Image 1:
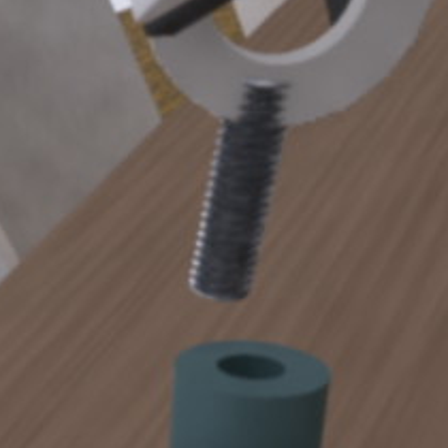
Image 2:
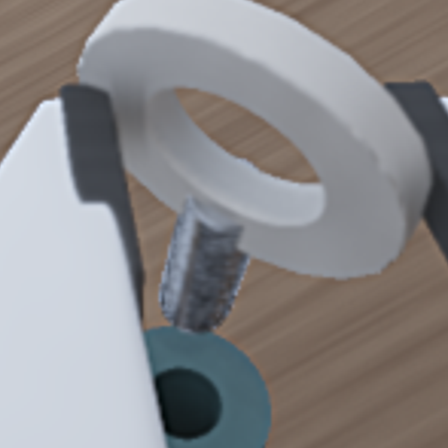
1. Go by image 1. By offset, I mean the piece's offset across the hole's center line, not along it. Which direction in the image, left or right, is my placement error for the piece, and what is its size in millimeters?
Left, 6 mm
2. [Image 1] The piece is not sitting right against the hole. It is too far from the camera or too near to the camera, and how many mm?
Too far from the camera, by 8 mm.
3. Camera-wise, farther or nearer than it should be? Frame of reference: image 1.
Farther
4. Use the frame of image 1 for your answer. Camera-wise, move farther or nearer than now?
Nearer
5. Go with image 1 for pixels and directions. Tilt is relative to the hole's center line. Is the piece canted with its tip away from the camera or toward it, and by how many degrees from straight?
Tip away from the camera, 7°
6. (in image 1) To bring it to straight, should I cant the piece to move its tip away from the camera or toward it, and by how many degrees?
Tip toward the camera, 7°
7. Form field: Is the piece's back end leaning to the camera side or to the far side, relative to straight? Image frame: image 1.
The back end leans 7° to the camera side.
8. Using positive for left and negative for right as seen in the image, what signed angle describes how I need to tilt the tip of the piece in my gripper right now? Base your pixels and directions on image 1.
-7°
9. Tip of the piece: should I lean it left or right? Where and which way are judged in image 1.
Right.
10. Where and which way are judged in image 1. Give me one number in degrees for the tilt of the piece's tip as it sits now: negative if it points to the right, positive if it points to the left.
+7°
